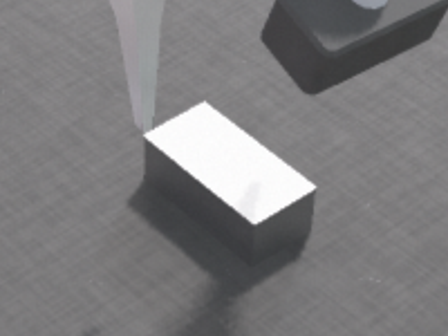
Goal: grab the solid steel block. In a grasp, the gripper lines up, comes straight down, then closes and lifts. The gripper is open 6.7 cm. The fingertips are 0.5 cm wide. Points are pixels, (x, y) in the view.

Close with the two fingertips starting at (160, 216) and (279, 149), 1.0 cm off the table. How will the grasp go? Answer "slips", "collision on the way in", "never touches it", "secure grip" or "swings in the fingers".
secure grip
